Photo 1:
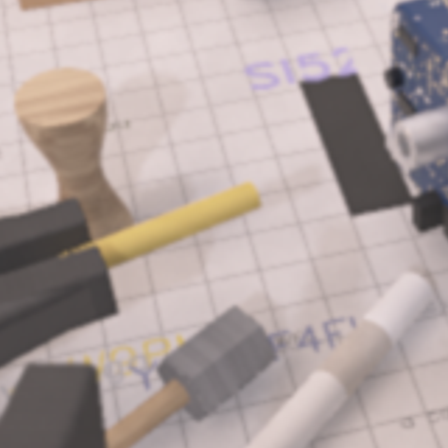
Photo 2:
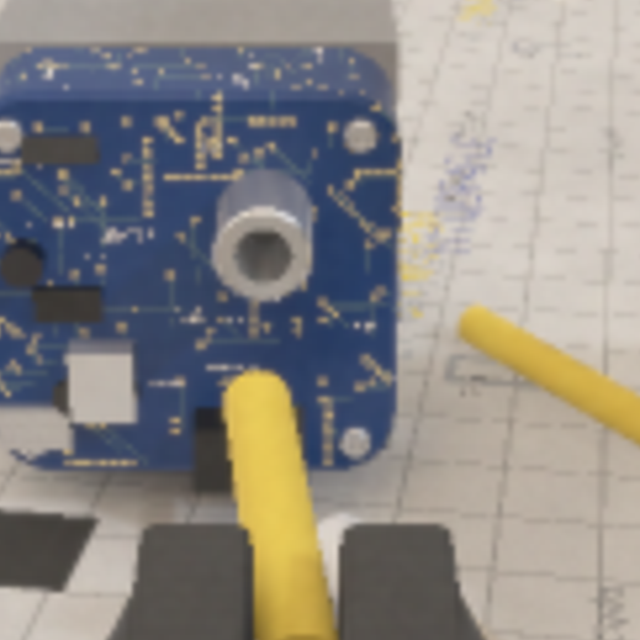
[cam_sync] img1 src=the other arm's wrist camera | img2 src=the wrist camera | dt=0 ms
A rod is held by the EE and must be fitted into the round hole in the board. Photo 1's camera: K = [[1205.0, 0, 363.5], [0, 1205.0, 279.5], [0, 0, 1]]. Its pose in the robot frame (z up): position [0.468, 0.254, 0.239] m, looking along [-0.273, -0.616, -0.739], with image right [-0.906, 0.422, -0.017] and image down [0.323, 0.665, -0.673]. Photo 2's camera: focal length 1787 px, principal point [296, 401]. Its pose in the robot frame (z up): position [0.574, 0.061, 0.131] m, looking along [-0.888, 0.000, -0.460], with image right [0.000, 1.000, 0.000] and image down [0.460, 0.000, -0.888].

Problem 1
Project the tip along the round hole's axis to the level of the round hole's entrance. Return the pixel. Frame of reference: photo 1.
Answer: [403, 145]
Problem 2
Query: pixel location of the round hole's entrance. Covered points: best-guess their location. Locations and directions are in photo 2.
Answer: [263, 256]
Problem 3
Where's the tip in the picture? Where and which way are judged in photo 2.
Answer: [257, 401]
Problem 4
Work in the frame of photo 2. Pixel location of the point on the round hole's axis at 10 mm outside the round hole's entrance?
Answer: [261, 289]
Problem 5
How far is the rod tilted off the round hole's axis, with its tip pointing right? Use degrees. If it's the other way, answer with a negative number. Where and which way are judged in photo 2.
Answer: -5
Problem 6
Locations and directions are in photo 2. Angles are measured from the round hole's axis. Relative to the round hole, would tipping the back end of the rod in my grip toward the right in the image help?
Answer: No
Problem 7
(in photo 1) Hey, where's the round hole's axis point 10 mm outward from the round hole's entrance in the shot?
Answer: [366, 157]
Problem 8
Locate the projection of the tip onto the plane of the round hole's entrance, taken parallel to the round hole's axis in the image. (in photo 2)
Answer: [263, 257]
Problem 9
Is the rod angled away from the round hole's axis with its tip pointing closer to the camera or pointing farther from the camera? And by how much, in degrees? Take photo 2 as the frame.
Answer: 0 degrees
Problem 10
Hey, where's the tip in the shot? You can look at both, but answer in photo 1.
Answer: [254, 194]
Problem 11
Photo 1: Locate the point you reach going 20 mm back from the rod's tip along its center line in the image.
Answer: [176, 225]
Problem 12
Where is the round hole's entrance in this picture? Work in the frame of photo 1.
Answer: [403, 145]
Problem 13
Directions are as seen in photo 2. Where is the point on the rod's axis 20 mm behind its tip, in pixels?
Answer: [273, 497]
